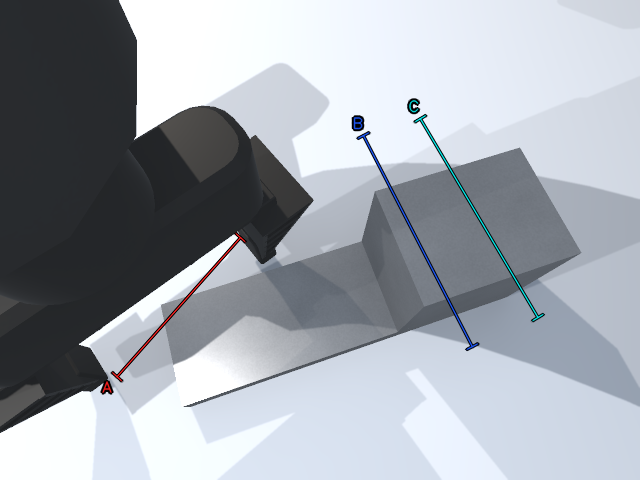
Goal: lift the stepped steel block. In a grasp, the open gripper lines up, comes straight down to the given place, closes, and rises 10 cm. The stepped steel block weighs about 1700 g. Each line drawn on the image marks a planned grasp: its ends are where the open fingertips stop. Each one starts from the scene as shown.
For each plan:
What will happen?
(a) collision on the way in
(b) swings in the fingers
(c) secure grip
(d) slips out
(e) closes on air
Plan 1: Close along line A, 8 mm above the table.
d
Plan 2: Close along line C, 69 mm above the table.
e
